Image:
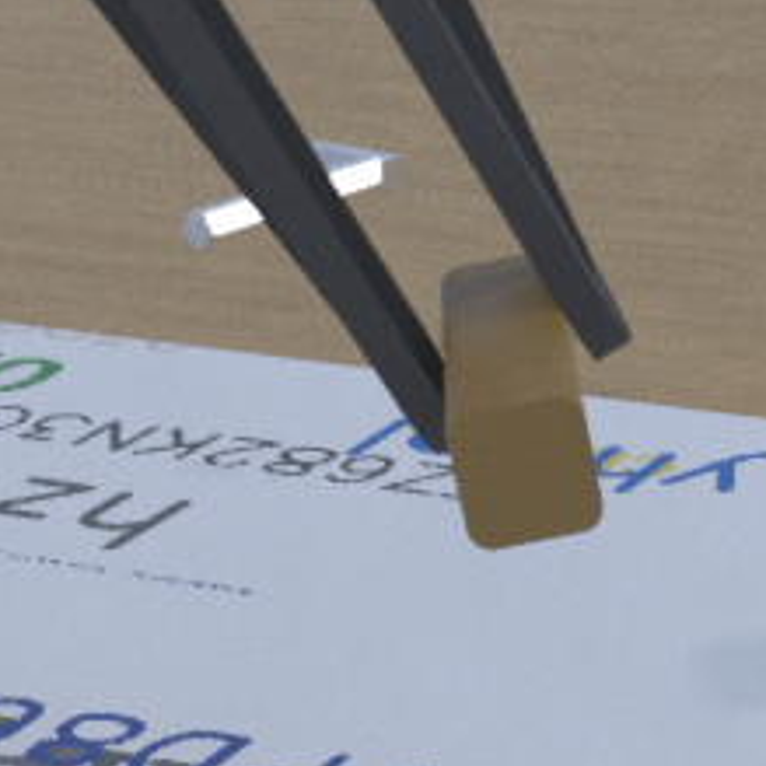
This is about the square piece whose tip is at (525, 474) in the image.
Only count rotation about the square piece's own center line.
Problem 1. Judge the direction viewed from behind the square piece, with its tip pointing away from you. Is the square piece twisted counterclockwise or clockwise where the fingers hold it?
Counterclockwise

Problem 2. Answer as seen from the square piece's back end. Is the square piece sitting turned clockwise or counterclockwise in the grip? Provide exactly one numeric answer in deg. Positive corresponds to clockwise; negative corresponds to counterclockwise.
-20

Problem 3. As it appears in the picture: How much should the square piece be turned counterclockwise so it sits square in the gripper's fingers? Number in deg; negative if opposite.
20

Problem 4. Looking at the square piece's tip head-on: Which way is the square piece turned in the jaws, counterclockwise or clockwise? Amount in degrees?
Clockwise, 20°
